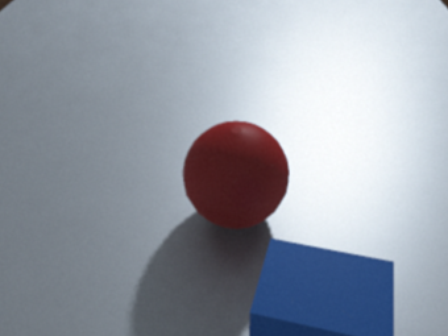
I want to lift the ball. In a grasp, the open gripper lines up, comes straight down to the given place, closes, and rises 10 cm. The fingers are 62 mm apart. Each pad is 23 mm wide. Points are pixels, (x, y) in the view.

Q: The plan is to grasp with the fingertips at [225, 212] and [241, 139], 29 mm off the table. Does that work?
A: Yes.
